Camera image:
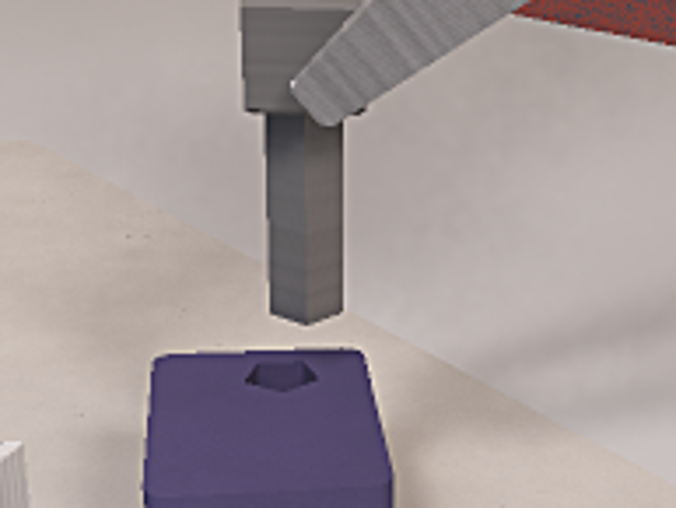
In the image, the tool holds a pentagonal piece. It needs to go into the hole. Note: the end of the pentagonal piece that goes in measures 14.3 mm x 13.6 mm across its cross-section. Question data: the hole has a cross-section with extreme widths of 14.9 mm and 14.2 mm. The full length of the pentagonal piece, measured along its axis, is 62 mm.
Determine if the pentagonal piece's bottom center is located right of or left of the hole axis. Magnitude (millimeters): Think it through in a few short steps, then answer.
Bottom at [305, 308], hole at [281, 375]
Gap along the axis ≈ 12.3 mm
Pushed straight in, it lands at [307, 364]
Its miss has a component of 26.5 px right
Scale that way ≈ 4.98 px/mm
Offset = 26.5 / 4.98 = 5.3 mm
Answer: Right, 5.3 mm
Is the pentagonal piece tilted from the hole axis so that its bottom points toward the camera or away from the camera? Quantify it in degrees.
Away, 5°
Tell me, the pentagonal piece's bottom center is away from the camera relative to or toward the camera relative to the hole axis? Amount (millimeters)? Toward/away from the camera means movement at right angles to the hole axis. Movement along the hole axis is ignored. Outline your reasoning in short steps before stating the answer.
Bottom at [305, 308], hole at [281, 375]
Gap along the axis ≈ 12.3 mm
Pushed straight in, it lands at [307, 364]
Its miss has a component of 11.1 px away from the camera
Scale that way ≈ 2.11 px/mm
Offset = 11.1 / 2.11 = 5.3 mm
Answer: Away, 5.3 mm
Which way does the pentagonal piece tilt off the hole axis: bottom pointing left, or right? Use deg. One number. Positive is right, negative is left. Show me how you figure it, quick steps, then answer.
Bottom at [305, 308]
50 mm back along its center line: [303, 56]
If it were straight, that would be at [298, 50]
The difference has a component of 4.0 px right
At about 5.61 px/mm, that's 4.0 / 5.61 = 0.7 mm
Its back end leans asin(0.7 / 50) = 1° that way, so its bottom points left
Answer: -1
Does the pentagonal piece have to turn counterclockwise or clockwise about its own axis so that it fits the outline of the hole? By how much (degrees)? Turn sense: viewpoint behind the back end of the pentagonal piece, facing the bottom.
Counterclockwise, 3°
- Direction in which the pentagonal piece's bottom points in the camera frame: [-0.07, 0.82, 0.57]
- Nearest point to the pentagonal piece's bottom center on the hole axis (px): [279, 318]
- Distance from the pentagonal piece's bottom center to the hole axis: 7.5 mm
